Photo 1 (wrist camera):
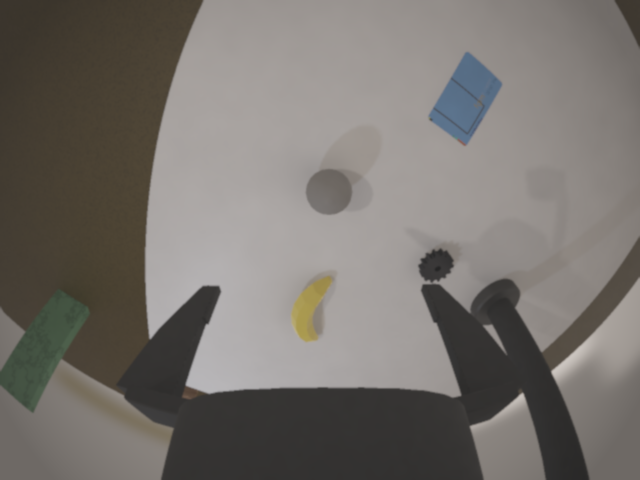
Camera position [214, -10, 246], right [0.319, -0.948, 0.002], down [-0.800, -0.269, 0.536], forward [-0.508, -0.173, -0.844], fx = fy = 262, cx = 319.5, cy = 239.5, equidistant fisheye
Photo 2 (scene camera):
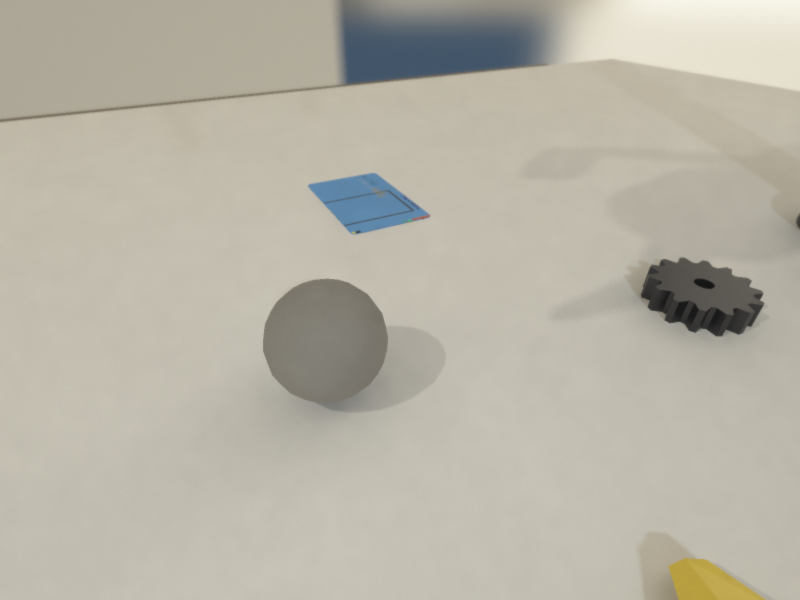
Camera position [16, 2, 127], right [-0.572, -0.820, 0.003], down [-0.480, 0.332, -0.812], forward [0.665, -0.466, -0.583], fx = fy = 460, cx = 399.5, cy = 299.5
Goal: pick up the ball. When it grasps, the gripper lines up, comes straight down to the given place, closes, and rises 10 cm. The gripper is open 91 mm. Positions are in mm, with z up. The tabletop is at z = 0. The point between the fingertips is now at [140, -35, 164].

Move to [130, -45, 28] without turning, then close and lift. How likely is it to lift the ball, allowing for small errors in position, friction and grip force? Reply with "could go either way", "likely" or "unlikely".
could go either way
